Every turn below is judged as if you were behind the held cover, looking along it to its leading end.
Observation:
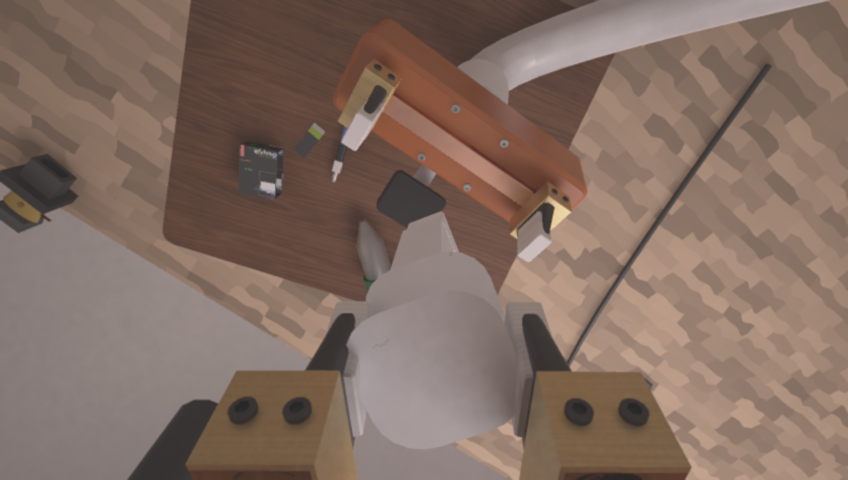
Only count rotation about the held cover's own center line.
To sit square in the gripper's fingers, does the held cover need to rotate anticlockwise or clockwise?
Clockwise
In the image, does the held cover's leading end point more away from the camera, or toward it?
Away
